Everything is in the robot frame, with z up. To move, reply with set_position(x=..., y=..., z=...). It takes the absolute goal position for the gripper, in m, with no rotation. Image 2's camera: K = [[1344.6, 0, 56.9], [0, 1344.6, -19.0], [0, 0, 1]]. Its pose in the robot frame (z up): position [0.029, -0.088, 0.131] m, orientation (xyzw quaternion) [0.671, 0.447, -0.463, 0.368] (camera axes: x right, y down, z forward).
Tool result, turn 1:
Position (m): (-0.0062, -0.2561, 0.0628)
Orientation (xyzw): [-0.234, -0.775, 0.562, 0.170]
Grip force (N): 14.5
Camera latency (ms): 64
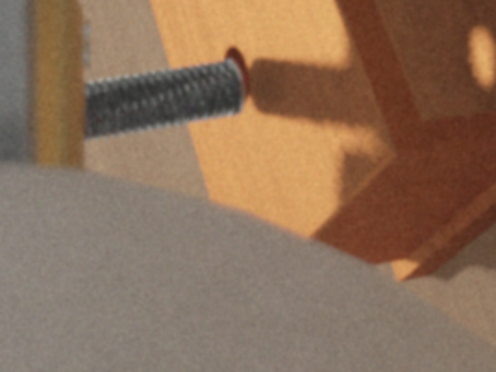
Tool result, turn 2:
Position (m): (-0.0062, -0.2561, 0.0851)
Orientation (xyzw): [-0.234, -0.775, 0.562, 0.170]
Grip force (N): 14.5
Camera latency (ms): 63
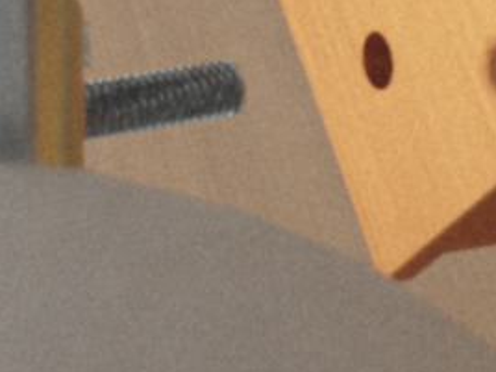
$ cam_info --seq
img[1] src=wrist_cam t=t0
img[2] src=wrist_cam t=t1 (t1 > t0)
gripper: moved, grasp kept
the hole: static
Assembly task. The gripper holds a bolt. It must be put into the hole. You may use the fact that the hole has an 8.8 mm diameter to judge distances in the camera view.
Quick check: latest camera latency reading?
63 ms
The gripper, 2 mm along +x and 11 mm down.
set_position(x=-0.0042, y=-0.2561, z=0.0741)
